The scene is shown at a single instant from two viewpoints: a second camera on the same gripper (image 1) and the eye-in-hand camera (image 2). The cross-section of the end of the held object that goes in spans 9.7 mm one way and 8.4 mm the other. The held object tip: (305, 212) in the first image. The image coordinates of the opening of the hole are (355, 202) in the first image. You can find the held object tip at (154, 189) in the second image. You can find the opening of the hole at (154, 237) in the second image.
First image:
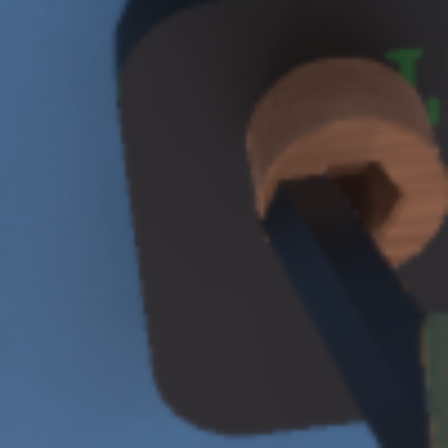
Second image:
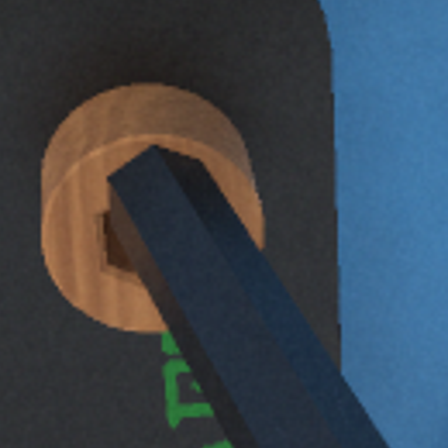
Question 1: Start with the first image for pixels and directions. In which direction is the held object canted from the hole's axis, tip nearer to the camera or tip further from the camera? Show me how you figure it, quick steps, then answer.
If it were straight, the held object would be seen about 36° from end-on
It's seen about 25° from end-on
Its tail end leans 36 - 25 = 11° nearer to the camera, so its tip points further from the camera
=> Further

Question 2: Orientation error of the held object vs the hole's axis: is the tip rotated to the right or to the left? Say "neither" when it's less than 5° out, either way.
Left

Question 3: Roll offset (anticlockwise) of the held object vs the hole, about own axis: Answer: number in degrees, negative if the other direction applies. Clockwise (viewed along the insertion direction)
0
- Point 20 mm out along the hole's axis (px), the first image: (387, 323)
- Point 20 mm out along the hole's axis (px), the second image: (167, 344)
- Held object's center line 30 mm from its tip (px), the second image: (266, 376)
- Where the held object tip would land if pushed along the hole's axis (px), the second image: (153, 183)
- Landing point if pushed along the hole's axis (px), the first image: (304, 206)

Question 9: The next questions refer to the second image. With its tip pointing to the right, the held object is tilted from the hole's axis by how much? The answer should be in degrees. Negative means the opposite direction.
-13

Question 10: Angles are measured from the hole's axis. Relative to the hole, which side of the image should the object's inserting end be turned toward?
Right
